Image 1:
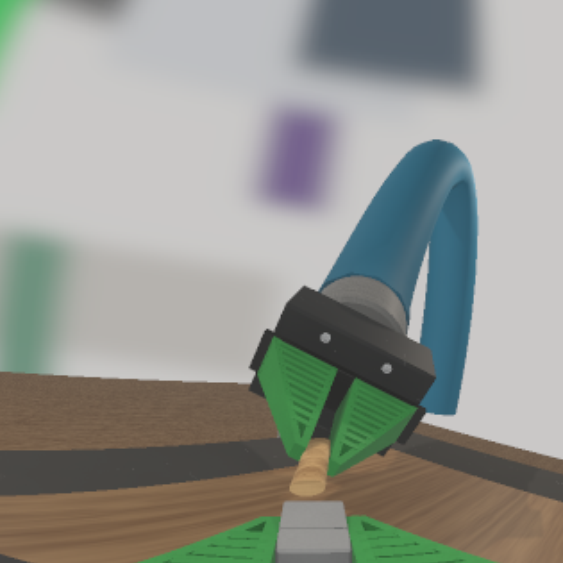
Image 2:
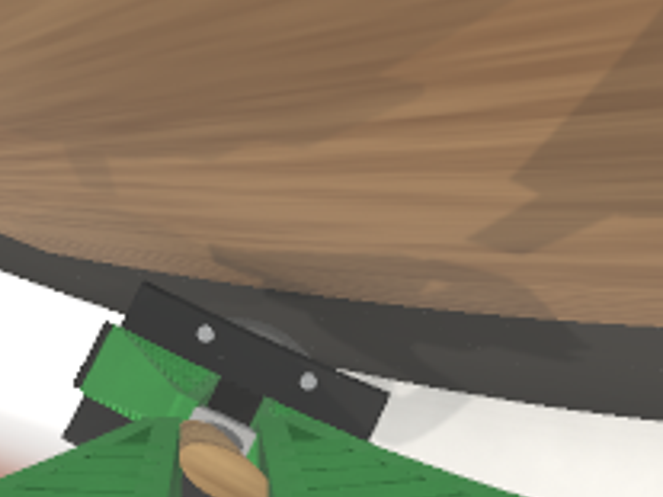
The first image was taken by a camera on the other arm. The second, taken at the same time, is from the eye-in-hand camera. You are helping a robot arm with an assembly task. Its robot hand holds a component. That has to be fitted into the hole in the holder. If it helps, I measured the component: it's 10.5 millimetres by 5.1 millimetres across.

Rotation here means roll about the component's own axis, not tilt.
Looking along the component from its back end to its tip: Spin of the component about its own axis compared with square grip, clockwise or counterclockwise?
Clockwise
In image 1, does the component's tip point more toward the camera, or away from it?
Toward
